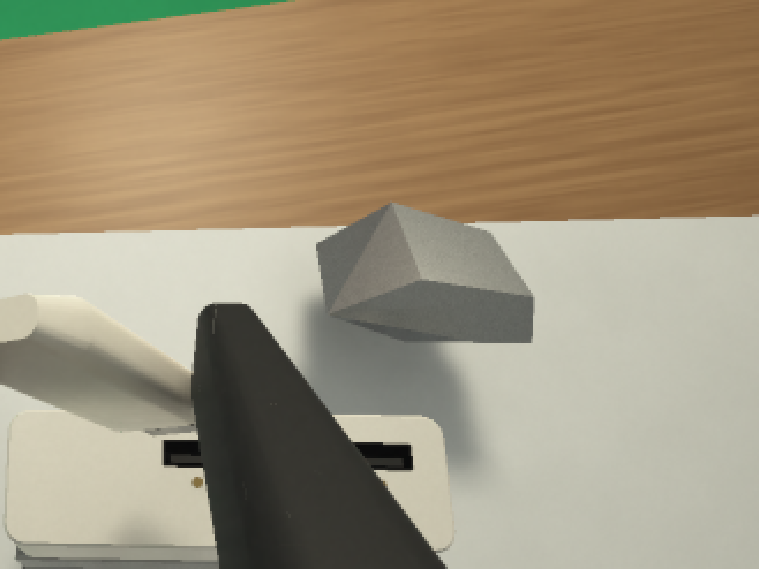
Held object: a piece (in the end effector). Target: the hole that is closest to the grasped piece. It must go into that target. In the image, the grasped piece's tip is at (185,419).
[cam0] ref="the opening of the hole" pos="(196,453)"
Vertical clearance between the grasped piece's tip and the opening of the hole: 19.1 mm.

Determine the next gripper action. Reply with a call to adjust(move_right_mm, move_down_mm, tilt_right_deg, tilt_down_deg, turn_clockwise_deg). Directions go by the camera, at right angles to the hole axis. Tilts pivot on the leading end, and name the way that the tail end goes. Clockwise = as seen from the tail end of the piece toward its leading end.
adjust(4.2, 1.9, 29, 0, 0)
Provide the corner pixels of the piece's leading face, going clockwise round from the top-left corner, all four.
(152,410), (220,402), (221,429), (152,436)
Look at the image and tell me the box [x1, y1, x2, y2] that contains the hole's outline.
[162, 439, 231, 467]
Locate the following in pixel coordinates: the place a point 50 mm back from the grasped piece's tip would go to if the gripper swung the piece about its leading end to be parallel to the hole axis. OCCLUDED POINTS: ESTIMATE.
(242,307)
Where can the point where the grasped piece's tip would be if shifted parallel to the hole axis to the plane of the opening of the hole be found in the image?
(173,443)
